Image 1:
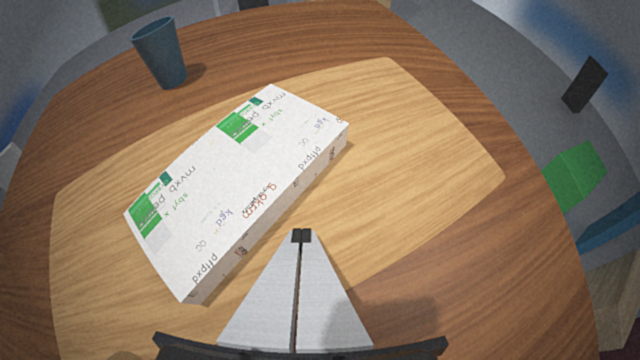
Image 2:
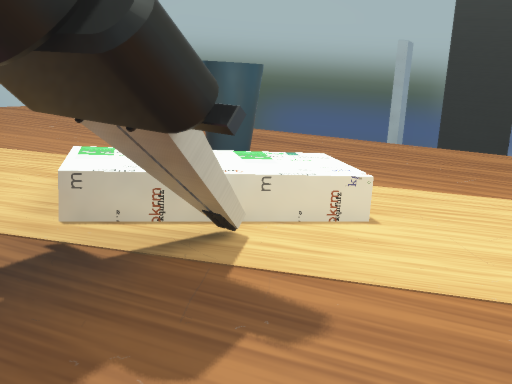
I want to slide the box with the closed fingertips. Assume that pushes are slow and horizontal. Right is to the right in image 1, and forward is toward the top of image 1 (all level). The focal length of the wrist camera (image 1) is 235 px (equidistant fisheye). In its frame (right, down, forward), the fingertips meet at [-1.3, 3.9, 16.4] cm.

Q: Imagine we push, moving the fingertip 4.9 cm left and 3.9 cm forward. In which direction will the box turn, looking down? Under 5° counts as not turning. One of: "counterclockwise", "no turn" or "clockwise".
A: no turn
